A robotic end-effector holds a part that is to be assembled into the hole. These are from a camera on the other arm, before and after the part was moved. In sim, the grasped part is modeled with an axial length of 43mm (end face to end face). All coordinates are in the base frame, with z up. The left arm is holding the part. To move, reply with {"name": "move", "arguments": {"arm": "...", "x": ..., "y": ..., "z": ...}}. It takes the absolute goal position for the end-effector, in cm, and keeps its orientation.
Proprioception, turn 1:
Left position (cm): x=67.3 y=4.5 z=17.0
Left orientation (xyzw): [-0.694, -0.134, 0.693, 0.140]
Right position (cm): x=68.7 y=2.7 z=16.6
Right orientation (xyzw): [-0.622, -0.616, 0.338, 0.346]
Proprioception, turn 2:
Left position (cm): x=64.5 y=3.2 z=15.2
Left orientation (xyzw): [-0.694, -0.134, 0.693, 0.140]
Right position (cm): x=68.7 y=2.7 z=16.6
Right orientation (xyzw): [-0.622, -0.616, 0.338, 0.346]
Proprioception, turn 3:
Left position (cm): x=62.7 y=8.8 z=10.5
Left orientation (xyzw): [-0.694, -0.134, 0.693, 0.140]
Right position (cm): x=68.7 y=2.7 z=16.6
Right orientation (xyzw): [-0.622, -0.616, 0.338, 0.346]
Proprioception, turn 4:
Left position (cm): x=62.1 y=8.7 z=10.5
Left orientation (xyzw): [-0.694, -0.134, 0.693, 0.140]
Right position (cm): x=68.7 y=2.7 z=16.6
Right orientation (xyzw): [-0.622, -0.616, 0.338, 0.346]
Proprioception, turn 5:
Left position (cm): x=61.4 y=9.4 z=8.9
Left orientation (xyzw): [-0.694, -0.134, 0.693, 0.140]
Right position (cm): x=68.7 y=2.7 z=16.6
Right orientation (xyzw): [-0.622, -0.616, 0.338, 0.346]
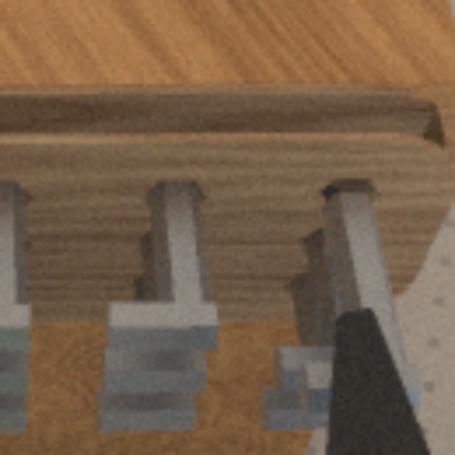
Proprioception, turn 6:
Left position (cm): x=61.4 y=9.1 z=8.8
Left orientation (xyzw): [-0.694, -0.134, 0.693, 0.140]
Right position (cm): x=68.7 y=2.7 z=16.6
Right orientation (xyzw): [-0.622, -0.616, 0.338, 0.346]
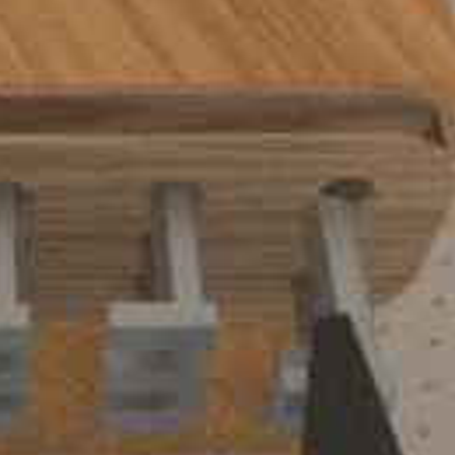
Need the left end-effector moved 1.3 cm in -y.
{"name": "move", "arguments": {"arm": "left", "x": 61.4, "y": 7.8, "z": 8.8}}
